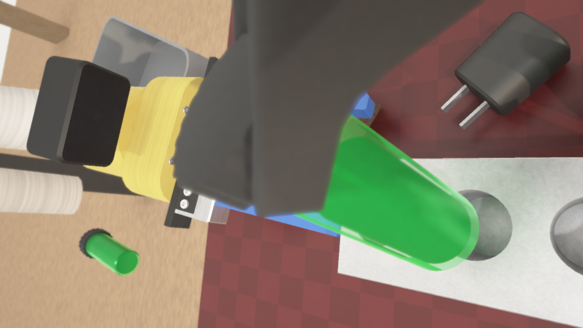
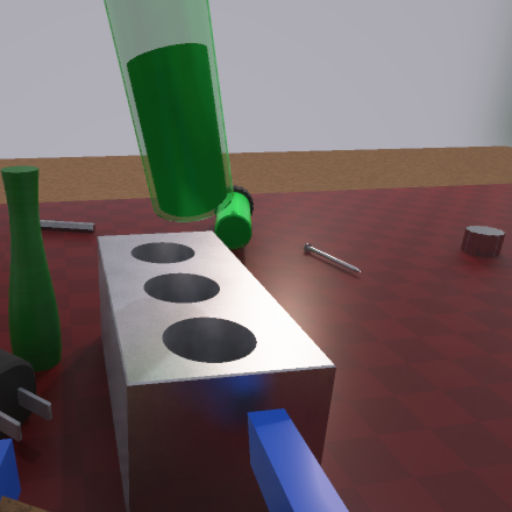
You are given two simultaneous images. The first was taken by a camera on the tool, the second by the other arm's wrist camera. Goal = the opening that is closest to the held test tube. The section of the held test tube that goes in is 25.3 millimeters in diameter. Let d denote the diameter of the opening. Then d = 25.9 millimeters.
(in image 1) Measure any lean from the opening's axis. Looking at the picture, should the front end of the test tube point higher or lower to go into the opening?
higher
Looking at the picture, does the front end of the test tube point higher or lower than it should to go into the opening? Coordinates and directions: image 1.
lower
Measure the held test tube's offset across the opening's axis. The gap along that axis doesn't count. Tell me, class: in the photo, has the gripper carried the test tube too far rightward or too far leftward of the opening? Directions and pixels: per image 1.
It has carried it too far leftward.
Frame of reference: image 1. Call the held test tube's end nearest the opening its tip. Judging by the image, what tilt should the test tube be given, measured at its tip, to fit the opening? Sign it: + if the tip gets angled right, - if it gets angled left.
-10°
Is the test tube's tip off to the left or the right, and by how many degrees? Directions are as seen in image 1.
The right, 10°
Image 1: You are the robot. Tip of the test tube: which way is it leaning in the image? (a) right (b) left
a
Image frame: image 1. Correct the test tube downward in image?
No
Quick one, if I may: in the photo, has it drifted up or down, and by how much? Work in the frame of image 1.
Down, 1.9 mm
